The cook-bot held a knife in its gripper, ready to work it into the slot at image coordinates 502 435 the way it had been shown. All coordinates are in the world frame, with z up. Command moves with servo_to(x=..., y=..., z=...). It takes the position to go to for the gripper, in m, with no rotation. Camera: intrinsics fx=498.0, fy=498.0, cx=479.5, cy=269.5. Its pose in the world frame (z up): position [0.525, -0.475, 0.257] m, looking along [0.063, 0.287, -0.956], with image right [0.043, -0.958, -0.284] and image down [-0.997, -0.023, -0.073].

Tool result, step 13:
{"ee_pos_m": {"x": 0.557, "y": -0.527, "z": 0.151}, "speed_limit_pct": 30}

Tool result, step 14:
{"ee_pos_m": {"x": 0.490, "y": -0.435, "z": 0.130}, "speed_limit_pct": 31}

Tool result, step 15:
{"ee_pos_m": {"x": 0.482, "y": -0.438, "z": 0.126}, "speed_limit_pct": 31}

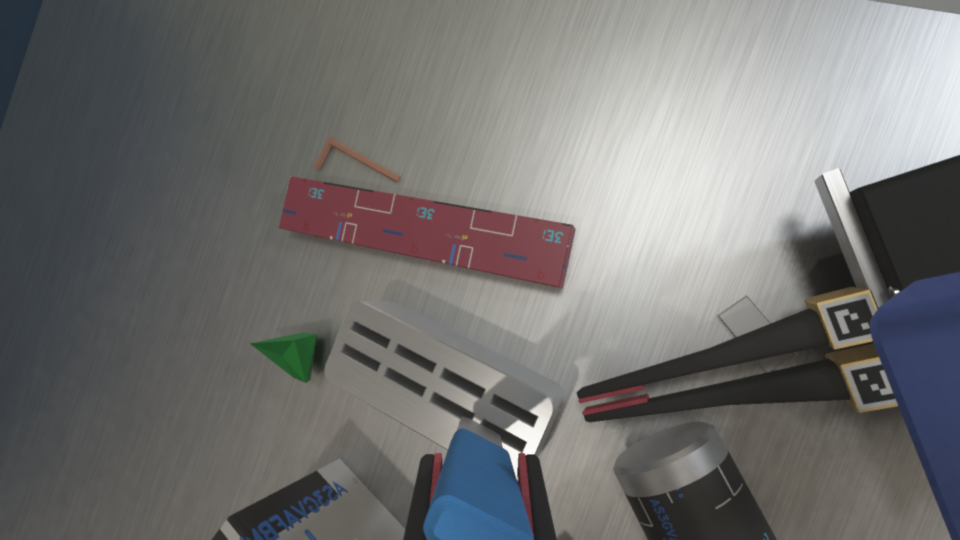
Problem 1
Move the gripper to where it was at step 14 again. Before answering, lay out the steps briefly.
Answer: Now at {"x": 0.482, "y": -0.438, "z": 0.126}
Move by {"x": 0.008, "y": 0.003, "z": 0.004}
x: 0.482 + 0.008 = 0.490
y: -0.438 + 0.003 = -0.435
z: 0.126 + 0.004 = 0.130
So: servo_to(x=0.490, y=-0.435, z=0.130)
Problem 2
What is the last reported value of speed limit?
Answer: 31%
